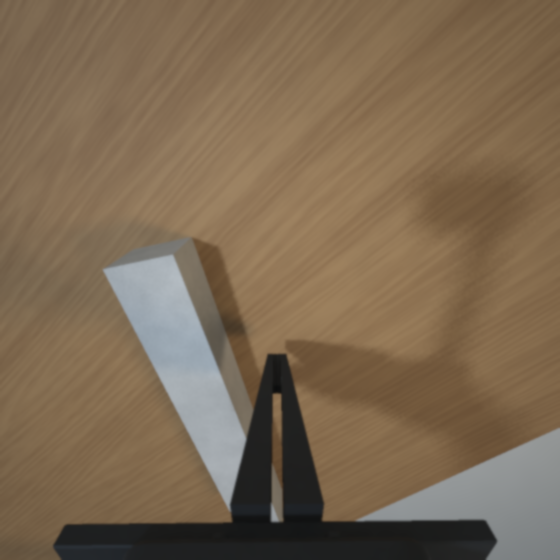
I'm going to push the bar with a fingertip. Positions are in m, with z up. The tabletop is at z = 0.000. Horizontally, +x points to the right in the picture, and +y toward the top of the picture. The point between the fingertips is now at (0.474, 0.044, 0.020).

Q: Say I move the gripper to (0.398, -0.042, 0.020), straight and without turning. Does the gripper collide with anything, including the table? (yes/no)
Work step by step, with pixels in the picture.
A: Path of the gripper's tip: (277, 357) to (176, 447)
Height above the table: 0.020 m to 0.020 m
After 0.033 m, a finger hits the bar at (232, 406).
Answer: yes
